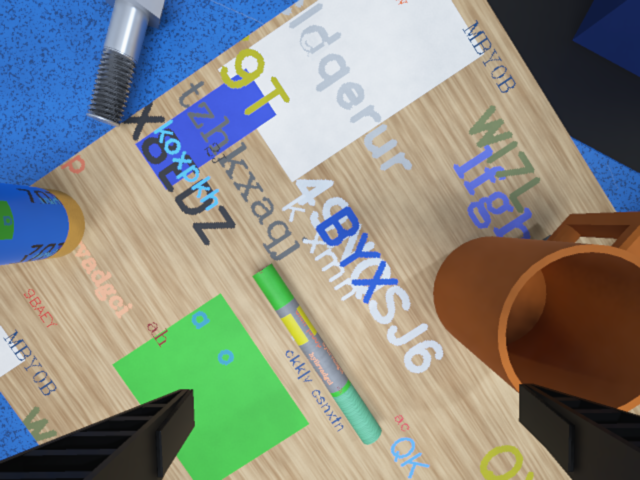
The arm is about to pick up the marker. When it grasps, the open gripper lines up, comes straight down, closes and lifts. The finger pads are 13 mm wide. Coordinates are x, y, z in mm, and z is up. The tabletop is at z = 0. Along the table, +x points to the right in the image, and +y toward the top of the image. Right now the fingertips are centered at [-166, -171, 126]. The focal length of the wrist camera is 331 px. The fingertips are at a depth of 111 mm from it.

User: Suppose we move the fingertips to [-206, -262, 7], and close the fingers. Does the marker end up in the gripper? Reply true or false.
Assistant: false

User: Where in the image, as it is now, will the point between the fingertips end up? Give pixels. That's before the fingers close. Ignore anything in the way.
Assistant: [281, 437]

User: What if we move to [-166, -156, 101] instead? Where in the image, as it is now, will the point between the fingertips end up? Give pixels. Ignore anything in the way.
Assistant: [349, 335]

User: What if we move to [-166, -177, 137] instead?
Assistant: [359, 446]
